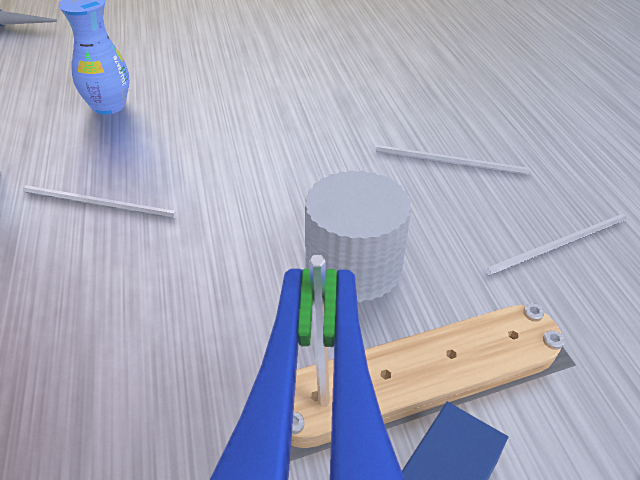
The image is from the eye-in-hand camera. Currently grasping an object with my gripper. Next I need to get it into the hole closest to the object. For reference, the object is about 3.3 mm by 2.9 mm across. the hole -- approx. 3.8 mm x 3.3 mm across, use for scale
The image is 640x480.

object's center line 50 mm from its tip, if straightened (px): x=332, y=302

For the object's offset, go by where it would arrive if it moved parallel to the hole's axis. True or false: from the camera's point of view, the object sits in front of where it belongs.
True

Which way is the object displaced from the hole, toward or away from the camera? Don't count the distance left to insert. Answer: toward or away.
toward
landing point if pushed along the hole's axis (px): x=323, y=406
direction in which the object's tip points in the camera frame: [0.03, 0.62, 0.79]
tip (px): x=323, y=402

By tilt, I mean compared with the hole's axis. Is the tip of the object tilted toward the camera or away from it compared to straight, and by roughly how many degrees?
Away from the camera, 4°

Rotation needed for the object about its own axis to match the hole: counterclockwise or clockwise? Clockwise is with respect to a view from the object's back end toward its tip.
counterclockwise

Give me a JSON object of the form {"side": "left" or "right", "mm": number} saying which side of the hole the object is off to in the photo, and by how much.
{"side": "right", "mm": 2.5}

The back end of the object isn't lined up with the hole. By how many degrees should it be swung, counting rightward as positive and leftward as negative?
+3°
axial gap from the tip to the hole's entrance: 2.1 mm
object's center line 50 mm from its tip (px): x=319, y=314
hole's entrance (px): x=316, y=396
